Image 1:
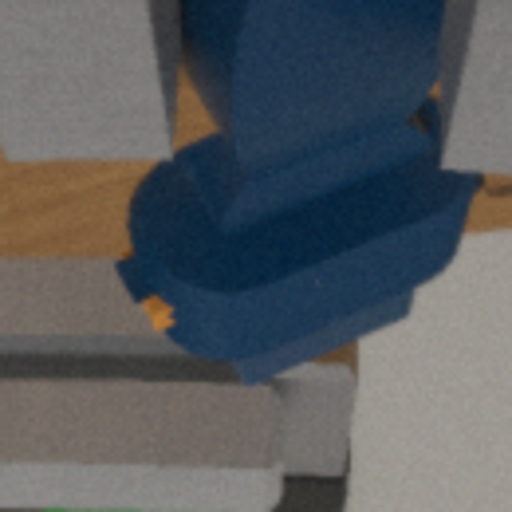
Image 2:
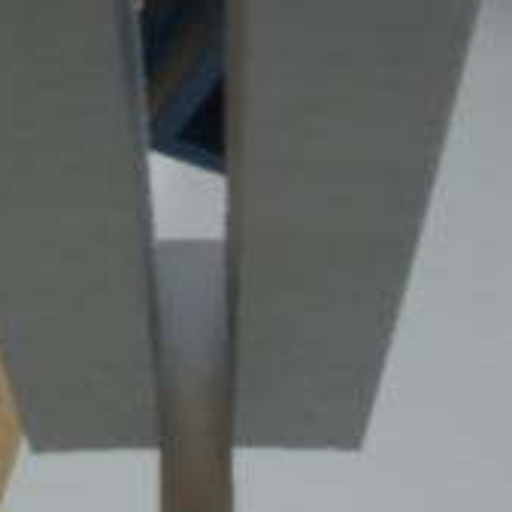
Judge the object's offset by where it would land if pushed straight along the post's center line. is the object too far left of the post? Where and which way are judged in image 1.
yes
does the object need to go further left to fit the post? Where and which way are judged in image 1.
no
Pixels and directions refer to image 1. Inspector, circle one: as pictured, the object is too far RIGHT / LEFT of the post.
Left
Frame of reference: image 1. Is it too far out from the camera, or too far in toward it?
Too far in toward the camera, 4.2 mm.
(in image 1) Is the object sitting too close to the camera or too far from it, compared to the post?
Too close
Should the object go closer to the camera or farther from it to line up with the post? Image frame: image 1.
Farther
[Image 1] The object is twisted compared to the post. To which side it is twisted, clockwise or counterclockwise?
Counterclockwise
